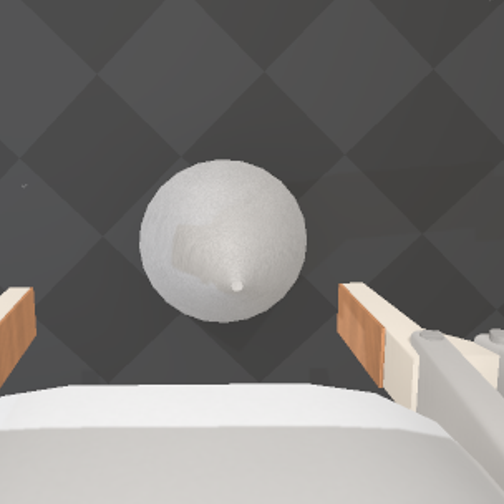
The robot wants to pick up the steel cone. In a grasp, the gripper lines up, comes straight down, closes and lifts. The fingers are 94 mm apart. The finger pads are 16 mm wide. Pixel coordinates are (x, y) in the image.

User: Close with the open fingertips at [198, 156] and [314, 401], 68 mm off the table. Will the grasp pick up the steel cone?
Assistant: No.
